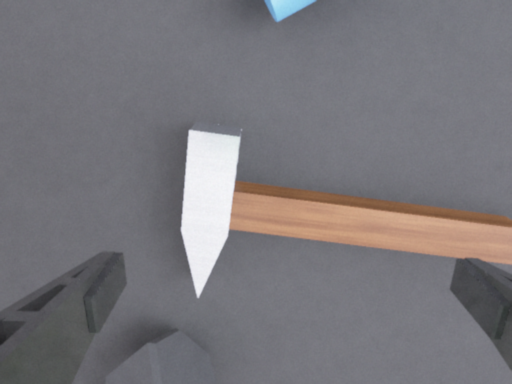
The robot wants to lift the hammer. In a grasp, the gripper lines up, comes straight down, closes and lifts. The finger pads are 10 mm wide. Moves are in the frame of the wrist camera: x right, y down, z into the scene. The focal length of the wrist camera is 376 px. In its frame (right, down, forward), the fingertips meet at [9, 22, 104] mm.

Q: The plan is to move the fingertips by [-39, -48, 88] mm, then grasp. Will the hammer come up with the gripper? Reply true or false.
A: true

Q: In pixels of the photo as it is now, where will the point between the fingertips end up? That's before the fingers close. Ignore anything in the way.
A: [197, 141]

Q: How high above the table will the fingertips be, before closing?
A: 7 mm

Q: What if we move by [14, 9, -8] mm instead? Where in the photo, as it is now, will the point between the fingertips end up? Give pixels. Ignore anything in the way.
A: [345, 311]

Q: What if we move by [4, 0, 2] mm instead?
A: [301, 269]

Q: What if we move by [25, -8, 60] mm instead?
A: [334, 222]

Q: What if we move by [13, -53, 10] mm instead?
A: [329, 87]

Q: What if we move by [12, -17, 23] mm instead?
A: [319, 206]

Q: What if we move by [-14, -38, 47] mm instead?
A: [242, 152]

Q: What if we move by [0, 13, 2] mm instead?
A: [288, 315]

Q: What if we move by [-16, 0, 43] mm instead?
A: [239, 247]
